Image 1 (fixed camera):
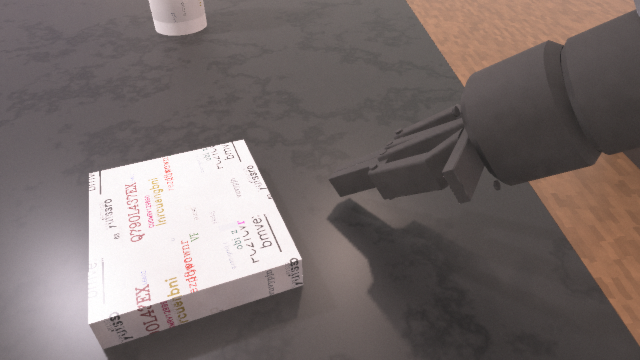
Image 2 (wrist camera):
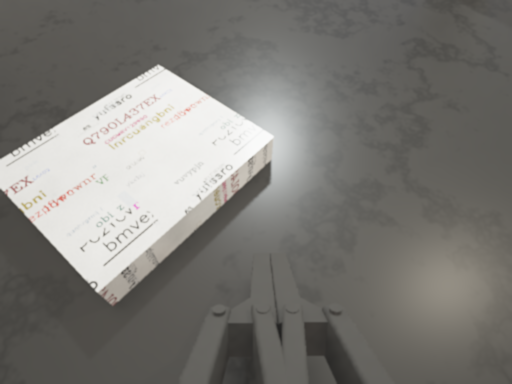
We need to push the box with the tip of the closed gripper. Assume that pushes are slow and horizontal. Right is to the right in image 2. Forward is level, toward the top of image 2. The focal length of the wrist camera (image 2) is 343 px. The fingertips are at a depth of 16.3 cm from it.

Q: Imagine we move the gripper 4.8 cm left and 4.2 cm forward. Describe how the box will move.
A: It slides along with almost no turn.

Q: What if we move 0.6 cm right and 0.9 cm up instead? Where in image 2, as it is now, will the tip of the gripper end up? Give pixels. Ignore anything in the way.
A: [283, 258]

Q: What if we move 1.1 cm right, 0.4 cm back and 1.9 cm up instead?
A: [298, 258]

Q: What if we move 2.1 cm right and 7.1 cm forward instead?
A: [301, 152]
